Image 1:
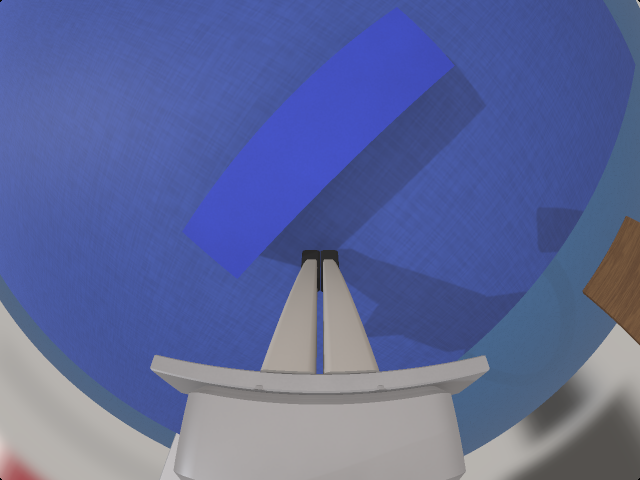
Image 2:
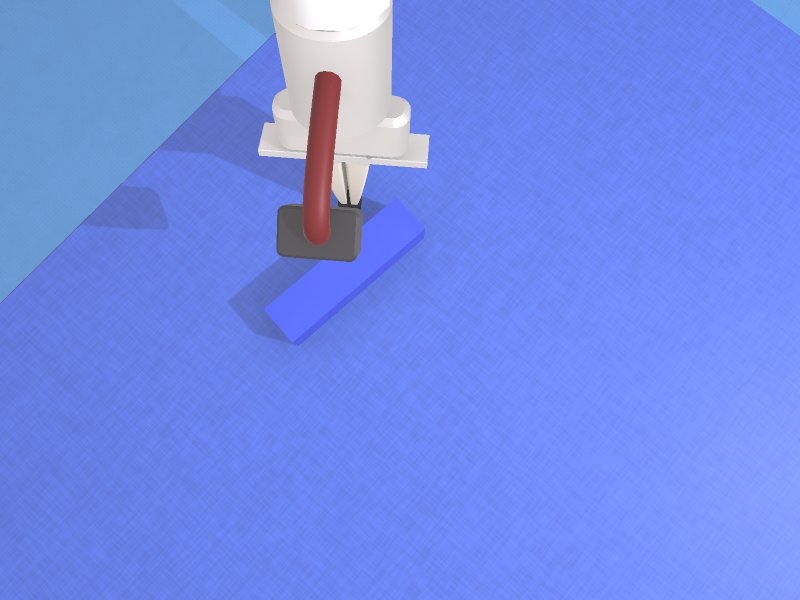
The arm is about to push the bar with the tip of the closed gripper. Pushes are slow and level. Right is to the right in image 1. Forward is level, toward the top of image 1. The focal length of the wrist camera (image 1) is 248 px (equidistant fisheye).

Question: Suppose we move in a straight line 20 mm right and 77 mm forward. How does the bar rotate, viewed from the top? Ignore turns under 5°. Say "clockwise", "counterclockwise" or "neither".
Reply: counterclockwise
